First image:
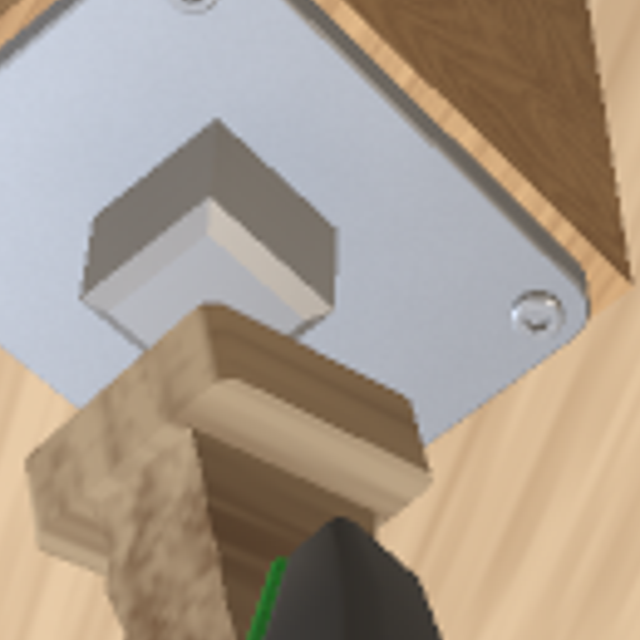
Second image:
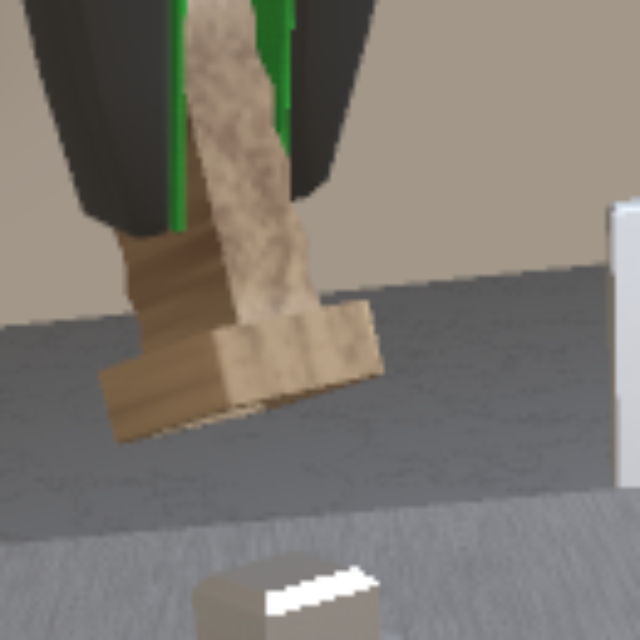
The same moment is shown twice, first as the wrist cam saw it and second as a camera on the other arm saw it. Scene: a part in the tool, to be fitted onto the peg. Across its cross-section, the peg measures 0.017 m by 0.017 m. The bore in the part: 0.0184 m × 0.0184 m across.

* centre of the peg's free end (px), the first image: (207, 316)

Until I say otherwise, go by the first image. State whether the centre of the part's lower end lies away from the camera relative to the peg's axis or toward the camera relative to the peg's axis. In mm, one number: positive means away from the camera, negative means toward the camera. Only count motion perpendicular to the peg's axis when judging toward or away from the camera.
-1.9
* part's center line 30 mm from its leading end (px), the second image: (190, 165)
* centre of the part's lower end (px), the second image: (247, 410)

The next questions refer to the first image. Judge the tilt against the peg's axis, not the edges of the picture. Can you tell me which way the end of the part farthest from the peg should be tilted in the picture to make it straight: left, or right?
Left

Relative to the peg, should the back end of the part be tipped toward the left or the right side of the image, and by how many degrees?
Toward the left side, 12.2 degrees
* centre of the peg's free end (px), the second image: (282, 571)
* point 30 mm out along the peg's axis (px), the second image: (262, 333)

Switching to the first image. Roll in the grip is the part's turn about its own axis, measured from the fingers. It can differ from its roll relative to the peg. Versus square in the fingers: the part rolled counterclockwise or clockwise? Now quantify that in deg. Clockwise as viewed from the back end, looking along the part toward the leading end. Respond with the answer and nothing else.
counterclockwise, 0.9°
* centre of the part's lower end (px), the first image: (221, 432)

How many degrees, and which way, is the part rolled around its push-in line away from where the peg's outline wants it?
4.7° counterclockwise.

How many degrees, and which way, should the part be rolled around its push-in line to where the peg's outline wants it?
4.7° clockwise.
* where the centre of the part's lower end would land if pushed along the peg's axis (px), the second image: (262, 576)
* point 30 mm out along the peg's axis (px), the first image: (189, 508)
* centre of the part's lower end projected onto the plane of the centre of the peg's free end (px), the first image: (231, 302)

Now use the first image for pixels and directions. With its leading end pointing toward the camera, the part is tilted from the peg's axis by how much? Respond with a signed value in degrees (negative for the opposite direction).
12.0

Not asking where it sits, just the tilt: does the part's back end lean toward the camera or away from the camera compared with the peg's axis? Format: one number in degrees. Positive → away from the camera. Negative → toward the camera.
12.0
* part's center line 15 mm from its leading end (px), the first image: (249, 563)

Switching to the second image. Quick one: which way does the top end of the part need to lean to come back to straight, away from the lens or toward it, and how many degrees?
Toward the lens, 14.9°

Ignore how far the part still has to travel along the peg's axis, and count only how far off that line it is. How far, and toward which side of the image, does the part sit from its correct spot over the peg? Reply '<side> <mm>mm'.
left 2.6mm
